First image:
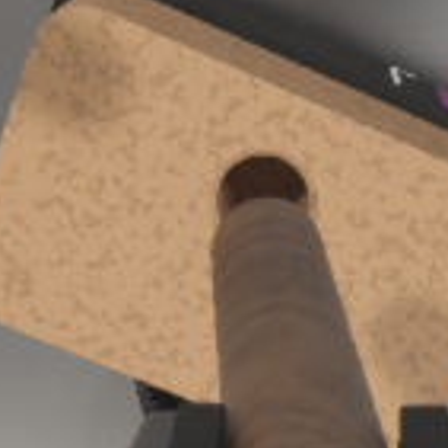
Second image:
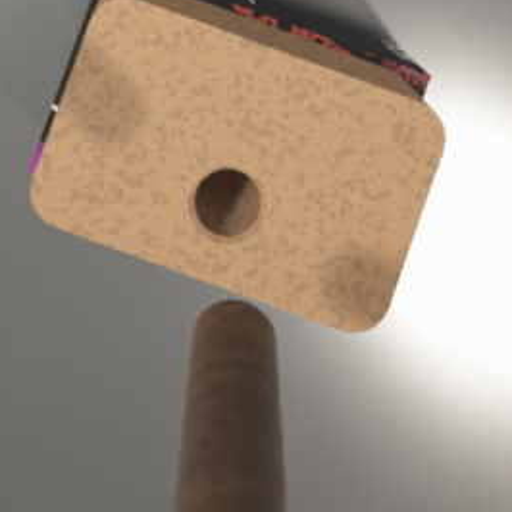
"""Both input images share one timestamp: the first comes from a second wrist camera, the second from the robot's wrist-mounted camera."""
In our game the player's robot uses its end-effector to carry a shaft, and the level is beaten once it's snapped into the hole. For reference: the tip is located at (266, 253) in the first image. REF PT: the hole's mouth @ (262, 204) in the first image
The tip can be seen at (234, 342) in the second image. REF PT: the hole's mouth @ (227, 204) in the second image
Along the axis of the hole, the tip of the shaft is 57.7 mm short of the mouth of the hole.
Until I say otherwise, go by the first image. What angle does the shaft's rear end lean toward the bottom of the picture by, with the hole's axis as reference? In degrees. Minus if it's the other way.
0
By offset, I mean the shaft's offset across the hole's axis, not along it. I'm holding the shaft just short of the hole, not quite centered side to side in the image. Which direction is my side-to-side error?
Rightward.
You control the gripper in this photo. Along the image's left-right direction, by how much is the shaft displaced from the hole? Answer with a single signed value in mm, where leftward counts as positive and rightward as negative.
-3.0 mm
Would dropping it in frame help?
Yes
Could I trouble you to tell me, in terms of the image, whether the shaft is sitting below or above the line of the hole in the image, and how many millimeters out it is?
Above, 6.8 mm
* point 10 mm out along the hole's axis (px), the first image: (260, 216)
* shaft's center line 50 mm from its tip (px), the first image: (286, 357)
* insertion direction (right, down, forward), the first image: [0.04, -0.45, 0.89]
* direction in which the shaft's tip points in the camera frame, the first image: [-0.05, -0.45, 0.89]
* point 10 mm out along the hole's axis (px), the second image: (230, 219)
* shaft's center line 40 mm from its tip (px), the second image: (230, 473)
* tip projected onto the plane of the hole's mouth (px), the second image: (219, 227)
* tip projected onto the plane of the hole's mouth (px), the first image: (276, 173)
